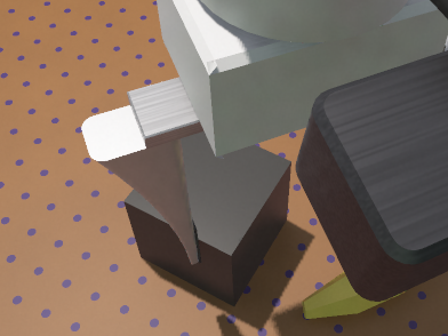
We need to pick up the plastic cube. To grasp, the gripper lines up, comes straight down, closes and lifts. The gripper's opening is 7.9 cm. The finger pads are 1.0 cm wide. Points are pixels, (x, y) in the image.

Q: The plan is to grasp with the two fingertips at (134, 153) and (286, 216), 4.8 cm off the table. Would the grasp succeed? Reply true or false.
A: true
